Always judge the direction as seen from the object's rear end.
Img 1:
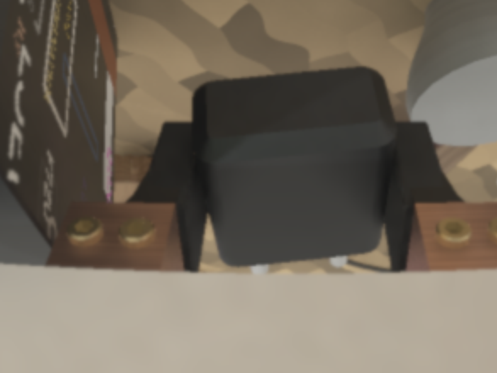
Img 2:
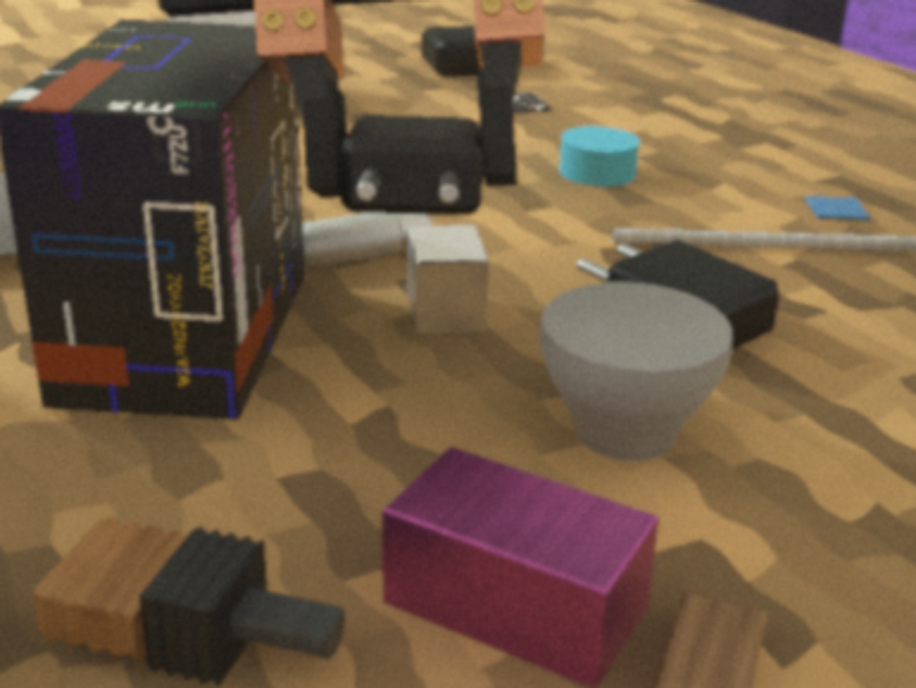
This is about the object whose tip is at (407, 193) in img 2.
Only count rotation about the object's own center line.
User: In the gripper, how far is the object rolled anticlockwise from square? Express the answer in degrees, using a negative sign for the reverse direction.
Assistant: 6

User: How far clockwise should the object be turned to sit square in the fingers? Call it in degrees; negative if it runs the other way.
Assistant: 6
